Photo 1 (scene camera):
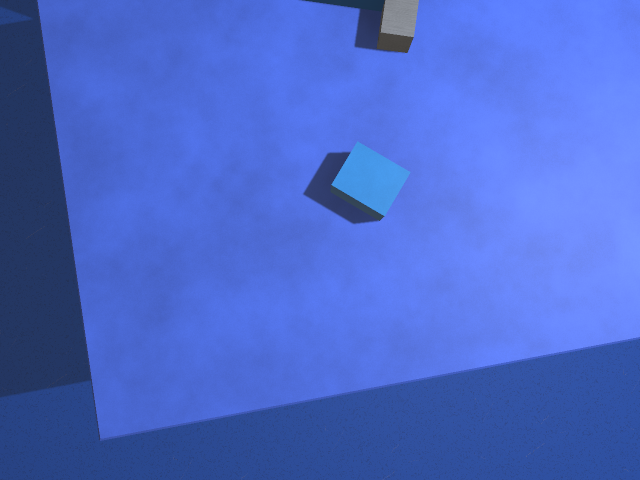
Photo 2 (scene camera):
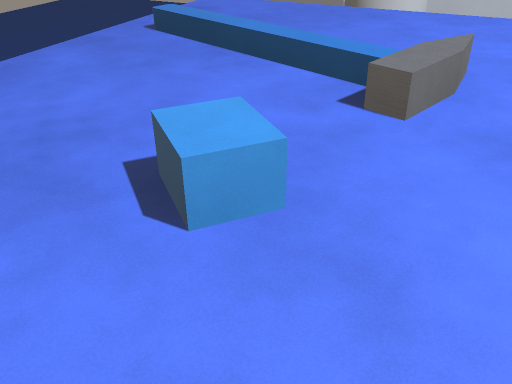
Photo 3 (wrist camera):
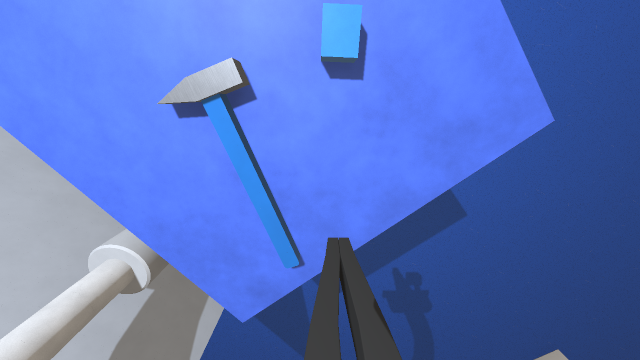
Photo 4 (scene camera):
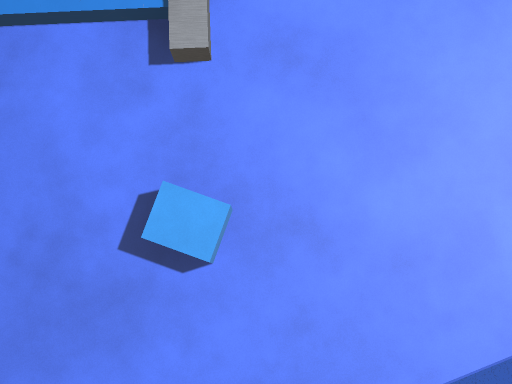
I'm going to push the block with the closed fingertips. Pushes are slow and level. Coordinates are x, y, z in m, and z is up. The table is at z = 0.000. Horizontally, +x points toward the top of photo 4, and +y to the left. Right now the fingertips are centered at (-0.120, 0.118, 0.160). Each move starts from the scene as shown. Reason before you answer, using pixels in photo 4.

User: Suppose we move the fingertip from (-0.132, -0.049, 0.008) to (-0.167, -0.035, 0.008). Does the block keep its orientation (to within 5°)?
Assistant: Center of mass: (188, 223)
Path: (216, 158) to (195, 211)
The line of the push goes through the center of mass.
That leaves almost no lever to turn it.
Answer: Yes.

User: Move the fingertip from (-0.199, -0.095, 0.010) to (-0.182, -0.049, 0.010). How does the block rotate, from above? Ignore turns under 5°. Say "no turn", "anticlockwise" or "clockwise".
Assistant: Center of mass: (188, 223)
Path: (287, 259) to (215, 233)
The line of the push goes through the center of mass.
That leaves almost no lever to turn it.
Answer: no turn

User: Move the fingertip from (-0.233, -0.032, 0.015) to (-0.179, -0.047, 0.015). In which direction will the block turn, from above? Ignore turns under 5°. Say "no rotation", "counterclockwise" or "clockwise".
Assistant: Center of mass: (188, 223)
Path: (187, 313) to (211, 228)
Looking along the push, its line passes 0.016 m right of the center of mass.
Pushing on the right turns it counterclockwise.
Answer: counterclockwise
